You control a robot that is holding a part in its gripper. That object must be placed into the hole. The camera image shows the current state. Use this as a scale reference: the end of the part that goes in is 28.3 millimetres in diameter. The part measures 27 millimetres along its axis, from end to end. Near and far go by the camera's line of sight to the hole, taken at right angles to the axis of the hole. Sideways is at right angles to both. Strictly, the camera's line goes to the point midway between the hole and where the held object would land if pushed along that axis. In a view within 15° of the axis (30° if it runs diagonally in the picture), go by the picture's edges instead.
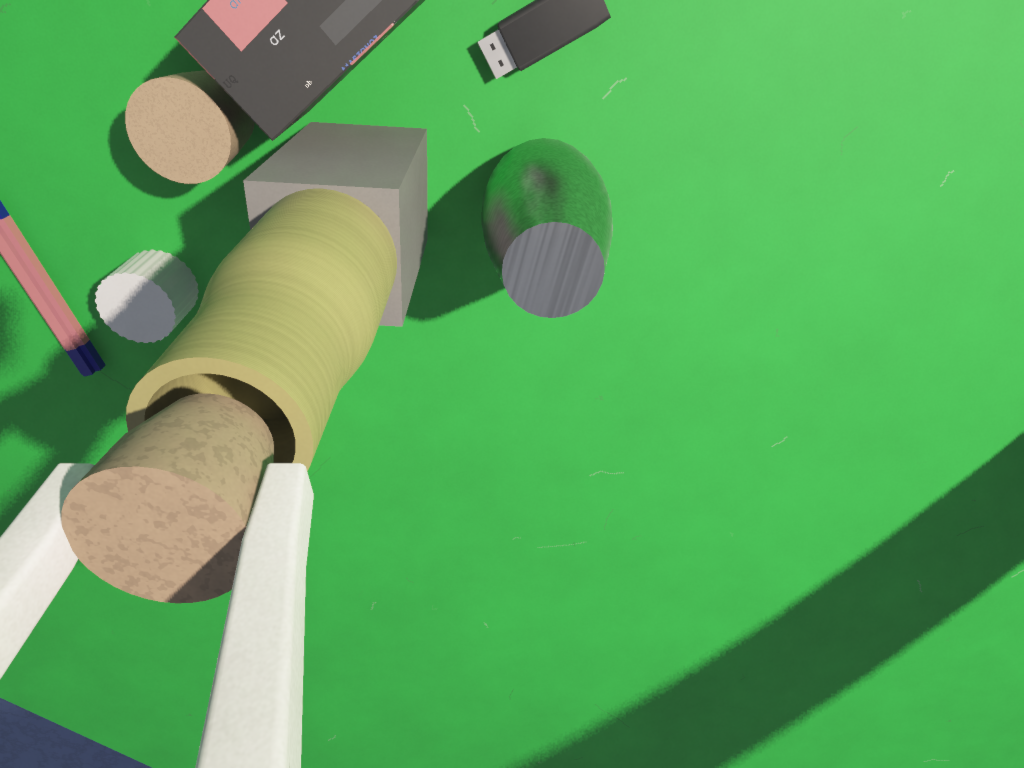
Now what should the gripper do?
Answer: It's lined up and straight, so slide it straight in.

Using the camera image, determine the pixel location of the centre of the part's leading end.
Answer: [217, 440]

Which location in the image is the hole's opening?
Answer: [220, 436]

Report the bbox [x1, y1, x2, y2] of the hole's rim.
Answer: [144, 373, 295, 493]

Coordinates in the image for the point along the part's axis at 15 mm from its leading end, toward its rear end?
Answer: [187, 490]

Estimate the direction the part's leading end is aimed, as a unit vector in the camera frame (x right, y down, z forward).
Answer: [0.00, -0.53, 0.85]

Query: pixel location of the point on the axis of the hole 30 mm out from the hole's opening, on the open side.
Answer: [155, 546]

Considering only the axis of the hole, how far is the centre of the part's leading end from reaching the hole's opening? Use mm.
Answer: 1.1 mm

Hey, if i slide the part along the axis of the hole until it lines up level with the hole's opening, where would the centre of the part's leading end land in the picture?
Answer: [219, 437]
